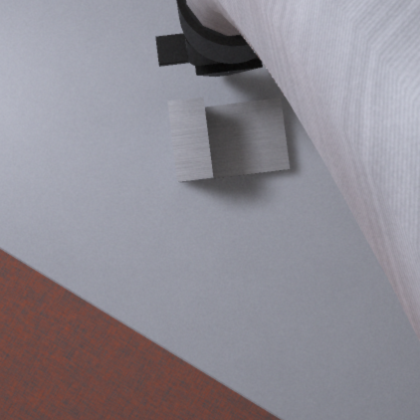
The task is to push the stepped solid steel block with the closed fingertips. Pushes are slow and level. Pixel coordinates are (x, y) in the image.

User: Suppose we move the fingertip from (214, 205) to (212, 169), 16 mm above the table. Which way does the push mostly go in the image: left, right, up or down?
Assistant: up

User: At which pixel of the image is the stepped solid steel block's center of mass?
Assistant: (211, 141)

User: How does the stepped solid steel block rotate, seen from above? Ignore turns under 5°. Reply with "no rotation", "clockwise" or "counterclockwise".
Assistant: no rotation
